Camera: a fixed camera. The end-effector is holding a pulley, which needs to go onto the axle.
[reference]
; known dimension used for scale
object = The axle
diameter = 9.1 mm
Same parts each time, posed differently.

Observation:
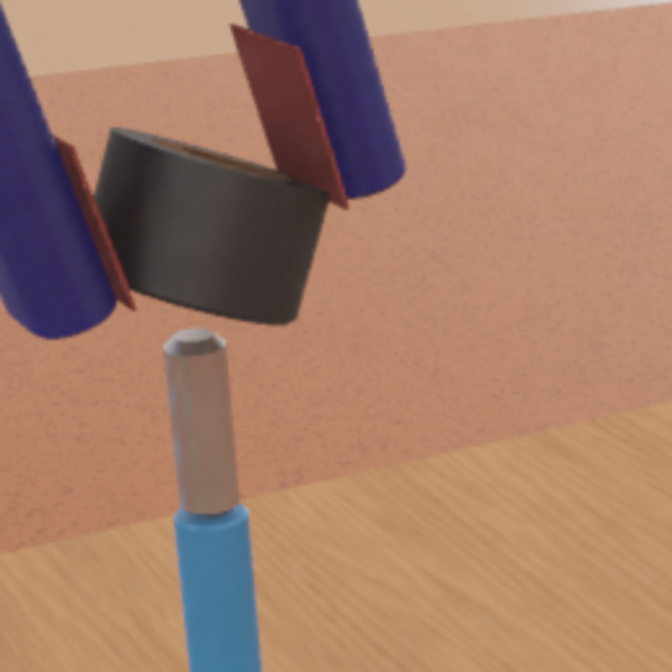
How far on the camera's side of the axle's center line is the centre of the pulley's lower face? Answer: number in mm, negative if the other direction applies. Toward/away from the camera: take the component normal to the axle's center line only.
2.8
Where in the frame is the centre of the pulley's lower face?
(187, 293)
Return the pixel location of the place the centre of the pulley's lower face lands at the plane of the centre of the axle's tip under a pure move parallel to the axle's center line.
(192, 341)

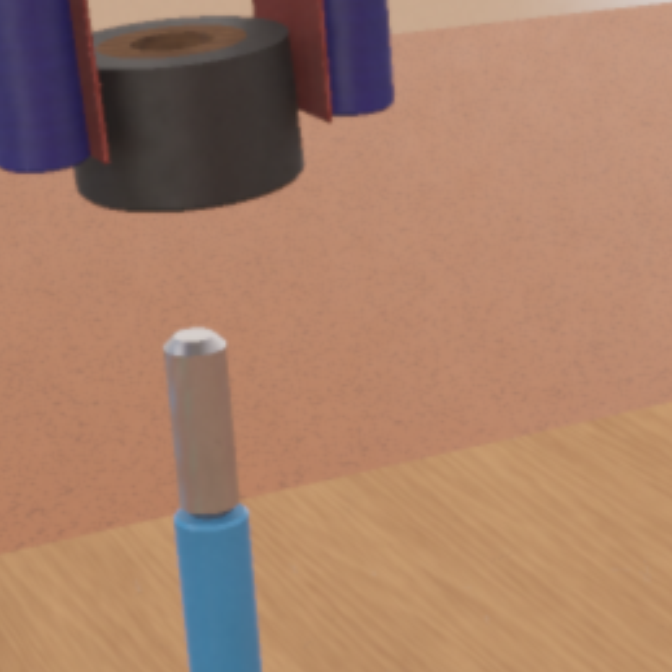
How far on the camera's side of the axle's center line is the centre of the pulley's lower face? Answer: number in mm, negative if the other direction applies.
0.8
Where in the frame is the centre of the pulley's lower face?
(192, 180)
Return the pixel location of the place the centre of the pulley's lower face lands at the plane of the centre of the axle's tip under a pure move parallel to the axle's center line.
(206, 335)

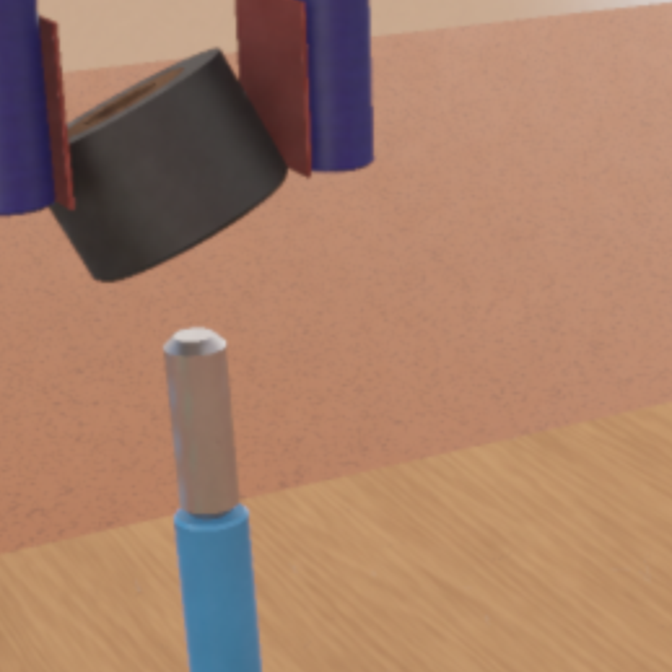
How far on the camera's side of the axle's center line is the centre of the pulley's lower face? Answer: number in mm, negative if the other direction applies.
1.3
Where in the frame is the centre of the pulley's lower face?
(193, 227)
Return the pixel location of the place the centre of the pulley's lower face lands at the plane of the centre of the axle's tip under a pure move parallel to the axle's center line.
(203, 336)

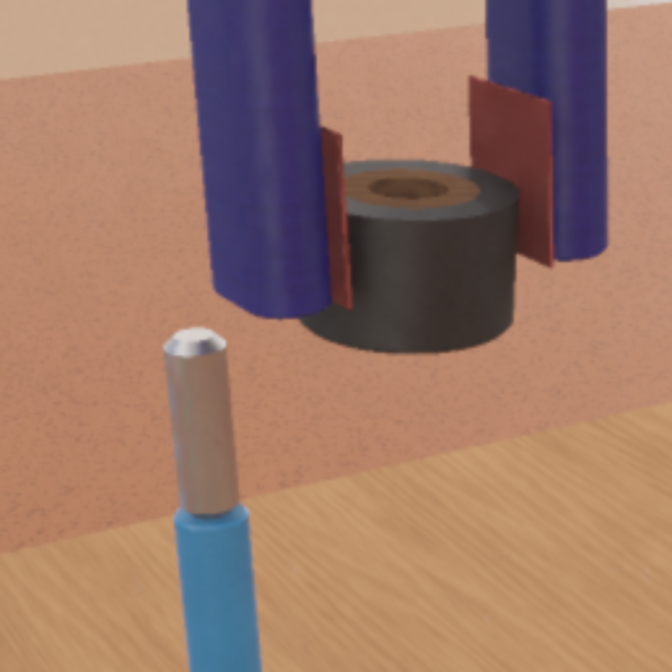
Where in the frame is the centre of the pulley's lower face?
(405, 318)
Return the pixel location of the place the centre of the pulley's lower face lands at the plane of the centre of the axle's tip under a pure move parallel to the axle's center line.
(405, 328)

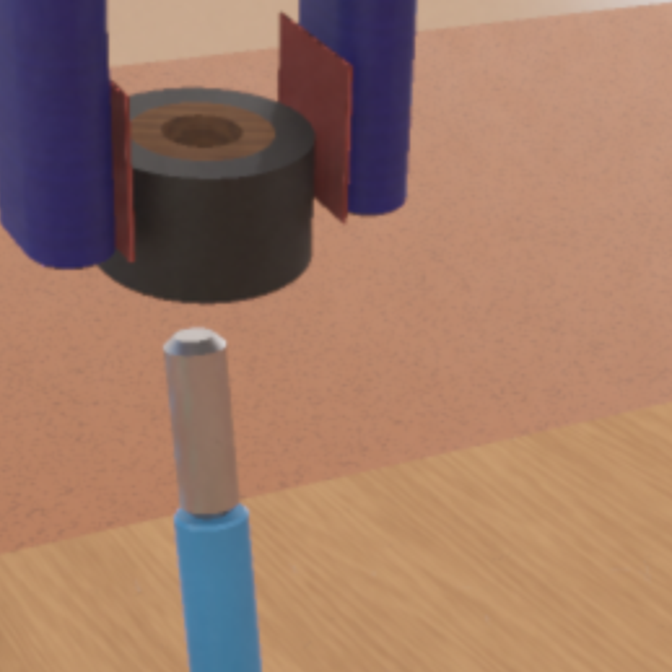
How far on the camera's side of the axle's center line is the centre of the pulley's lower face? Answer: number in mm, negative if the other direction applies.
-6.4
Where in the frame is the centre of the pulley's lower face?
(203, 255)
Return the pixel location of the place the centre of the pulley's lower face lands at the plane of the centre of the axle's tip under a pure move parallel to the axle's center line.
(209, 319)

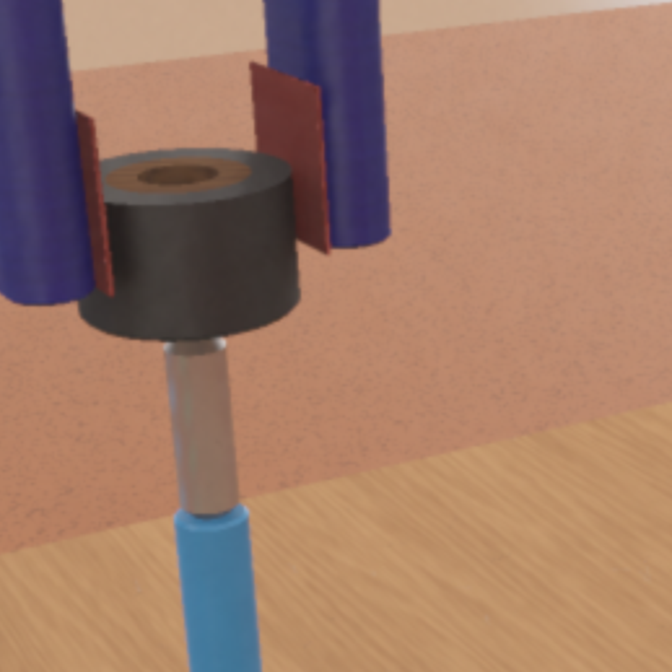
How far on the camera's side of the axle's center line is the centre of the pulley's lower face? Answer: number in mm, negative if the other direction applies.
0.0
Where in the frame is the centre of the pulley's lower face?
(191, 307)
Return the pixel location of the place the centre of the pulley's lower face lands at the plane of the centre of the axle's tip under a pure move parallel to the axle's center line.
(193, 334)

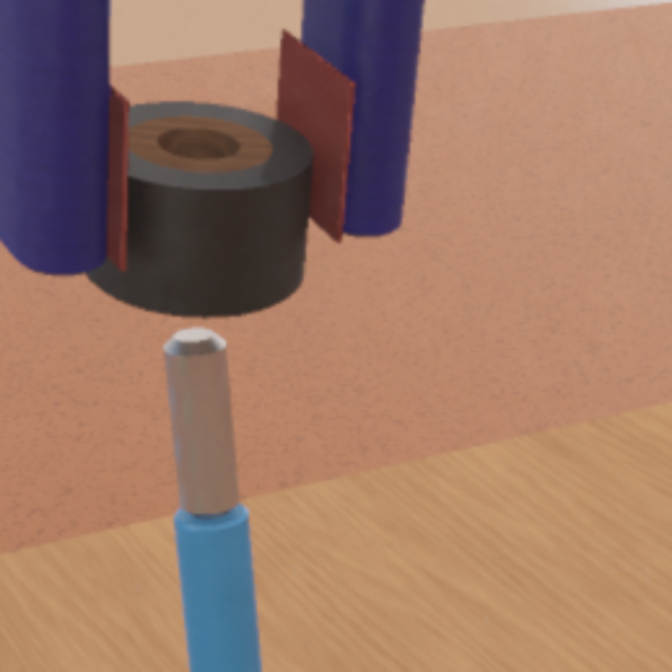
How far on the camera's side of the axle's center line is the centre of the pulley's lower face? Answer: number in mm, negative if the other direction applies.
-1.9
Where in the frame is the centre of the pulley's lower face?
(193, 270)
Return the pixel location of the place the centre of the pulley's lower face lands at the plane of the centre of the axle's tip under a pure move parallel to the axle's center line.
(199, 330)
